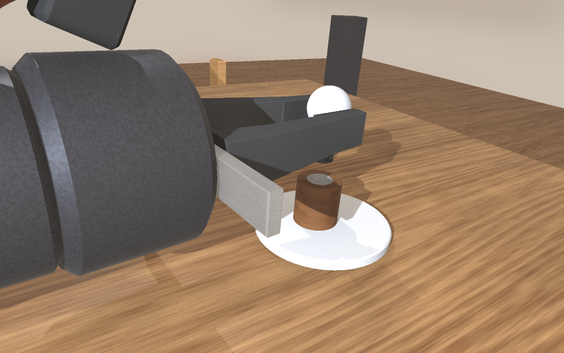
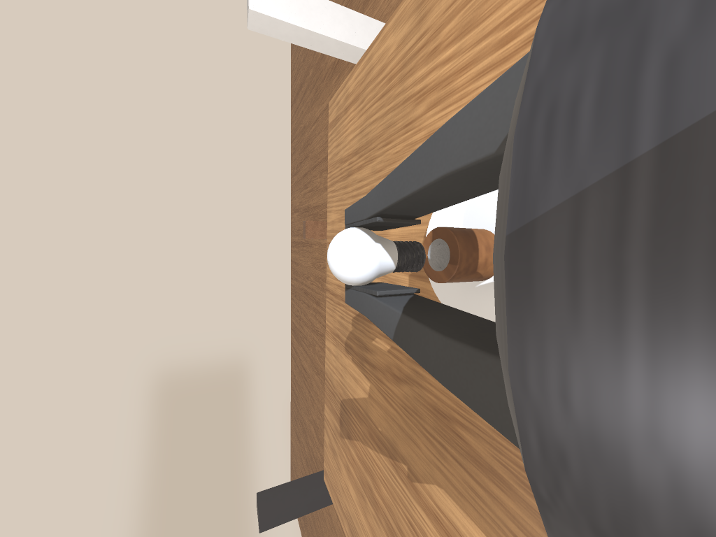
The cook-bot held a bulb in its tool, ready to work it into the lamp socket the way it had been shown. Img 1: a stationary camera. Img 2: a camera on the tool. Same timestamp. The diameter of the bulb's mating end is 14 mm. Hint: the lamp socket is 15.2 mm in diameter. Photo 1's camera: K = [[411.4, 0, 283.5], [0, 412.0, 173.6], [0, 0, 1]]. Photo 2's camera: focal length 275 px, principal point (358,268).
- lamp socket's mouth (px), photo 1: (319,179)
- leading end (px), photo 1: (321,159)
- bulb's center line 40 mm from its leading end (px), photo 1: (332,88)
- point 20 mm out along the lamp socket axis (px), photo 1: (323,146)
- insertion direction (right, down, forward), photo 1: [-0.07, 0.91, 0.42]
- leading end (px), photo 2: (417,256)
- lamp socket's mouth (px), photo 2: (438,255)
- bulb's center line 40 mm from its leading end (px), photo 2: (331,256)
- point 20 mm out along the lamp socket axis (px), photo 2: (402,255)
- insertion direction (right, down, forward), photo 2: [0.91, -0.02, 0.42]
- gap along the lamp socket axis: 12.1 mm
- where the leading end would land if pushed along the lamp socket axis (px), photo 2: (438,256)
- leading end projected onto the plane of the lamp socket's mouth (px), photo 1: (318,178)
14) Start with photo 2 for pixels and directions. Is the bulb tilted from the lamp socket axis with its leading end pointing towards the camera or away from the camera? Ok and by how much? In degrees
towards, 3 degrees
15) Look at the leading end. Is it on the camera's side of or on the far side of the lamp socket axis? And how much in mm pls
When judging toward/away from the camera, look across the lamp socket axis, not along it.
camera's side, 0.1 mm
